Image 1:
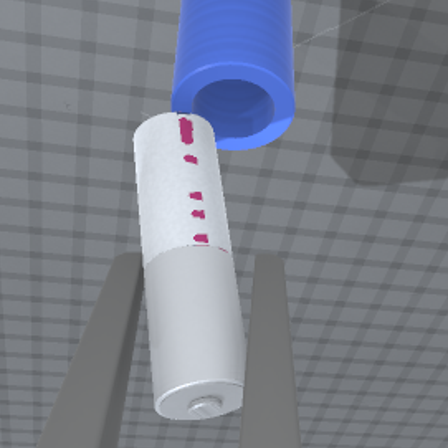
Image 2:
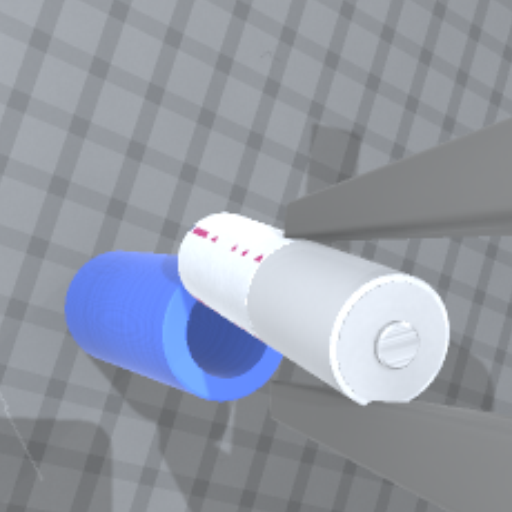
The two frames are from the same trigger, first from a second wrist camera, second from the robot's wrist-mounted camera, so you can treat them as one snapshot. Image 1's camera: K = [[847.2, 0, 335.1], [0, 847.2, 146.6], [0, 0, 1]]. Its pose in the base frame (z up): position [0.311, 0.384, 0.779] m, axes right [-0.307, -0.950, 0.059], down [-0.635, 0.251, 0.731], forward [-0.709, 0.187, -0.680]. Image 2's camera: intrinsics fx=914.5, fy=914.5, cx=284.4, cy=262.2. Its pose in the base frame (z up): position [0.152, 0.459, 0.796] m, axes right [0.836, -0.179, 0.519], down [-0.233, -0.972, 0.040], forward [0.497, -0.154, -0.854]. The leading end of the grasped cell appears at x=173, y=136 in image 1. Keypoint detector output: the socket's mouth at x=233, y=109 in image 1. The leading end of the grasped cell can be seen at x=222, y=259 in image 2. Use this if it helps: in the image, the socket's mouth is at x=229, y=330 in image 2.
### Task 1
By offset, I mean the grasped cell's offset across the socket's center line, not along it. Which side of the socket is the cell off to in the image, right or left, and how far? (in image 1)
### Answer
Left, 10.2 mm
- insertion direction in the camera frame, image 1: [-0.06, -0.73, 0.68]
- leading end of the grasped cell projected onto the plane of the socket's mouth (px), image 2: x=214, y=258
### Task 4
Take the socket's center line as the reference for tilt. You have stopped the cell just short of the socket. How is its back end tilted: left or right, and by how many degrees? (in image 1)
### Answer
Right, 9.1°
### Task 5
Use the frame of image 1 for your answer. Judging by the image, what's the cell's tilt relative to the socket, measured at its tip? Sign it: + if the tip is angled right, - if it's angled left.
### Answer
-9.1°
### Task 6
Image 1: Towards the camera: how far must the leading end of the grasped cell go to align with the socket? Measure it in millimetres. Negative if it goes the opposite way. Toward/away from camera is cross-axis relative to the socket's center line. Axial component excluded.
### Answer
5.3
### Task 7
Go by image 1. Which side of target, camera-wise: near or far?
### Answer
Far.
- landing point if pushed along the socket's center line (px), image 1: x=174, y=126
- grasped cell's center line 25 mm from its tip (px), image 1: x=187, y=255
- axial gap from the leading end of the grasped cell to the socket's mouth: 2.4 mm
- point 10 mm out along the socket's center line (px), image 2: x=261, y=337
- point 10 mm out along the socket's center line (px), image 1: x=232, y=150
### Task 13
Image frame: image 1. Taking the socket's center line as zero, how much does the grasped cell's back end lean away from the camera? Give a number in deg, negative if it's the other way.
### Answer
4.5
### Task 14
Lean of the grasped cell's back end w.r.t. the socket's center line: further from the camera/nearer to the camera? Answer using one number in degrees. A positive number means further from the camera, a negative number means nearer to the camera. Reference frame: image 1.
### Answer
4.5
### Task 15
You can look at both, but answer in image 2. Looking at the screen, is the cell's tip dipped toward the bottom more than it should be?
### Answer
No
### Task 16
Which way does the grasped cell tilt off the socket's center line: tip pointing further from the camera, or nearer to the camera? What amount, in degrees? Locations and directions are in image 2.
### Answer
further, 5.2°
